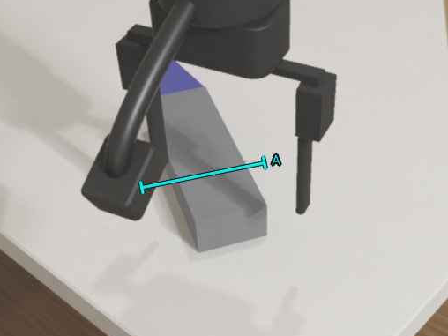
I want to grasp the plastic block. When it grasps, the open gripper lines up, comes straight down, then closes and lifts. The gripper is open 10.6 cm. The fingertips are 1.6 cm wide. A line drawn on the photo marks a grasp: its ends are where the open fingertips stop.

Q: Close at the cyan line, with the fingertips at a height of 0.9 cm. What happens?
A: It's held firmly, and lifts cleanly.
